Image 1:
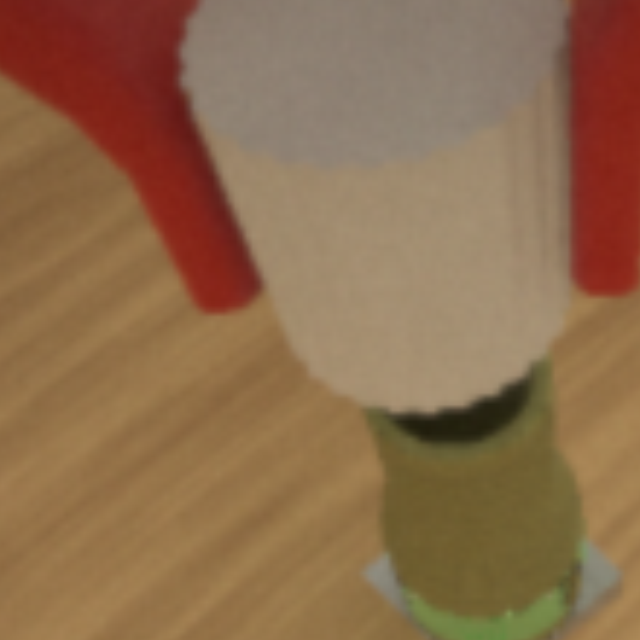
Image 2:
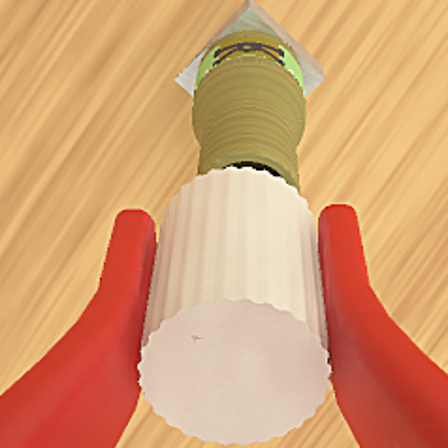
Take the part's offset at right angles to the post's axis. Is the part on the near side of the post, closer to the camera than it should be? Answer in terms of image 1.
No
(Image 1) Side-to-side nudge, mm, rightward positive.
1 mm
